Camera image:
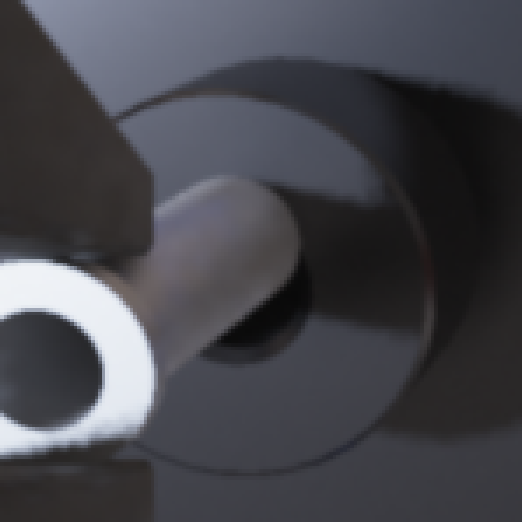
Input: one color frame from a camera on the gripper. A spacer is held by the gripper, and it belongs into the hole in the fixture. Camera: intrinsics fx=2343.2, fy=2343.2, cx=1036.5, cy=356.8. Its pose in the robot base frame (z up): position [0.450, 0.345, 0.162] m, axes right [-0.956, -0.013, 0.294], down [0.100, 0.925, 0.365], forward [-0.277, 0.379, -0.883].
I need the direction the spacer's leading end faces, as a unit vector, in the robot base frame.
[-0.26, 0.14, -0.96]

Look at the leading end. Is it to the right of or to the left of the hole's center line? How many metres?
0.0004 m right

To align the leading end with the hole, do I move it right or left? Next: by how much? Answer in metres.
0.0004 m left

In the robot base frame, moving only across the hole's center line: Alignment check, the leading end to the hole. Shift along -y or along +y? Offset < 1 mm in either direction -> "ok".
+y

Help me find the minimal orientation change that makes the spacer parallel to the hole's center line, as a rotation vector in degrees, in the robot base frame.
[0, 0, 0]

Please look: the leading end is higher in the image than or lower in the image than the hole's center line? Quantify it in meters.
0.0028 m higher

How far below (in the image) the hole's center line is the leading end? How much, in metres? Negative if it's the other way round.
-0.0028
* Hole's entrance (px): [231, 288]
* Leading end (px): [234, 240]
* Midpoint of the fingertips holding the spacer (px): [88, 357]
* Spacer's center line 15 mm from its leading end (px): [146, 298]

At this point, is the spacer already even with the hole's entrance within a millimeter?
Yes
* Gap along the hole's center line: 0.0002 m
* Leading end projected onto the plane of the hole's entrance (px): [234, 239]
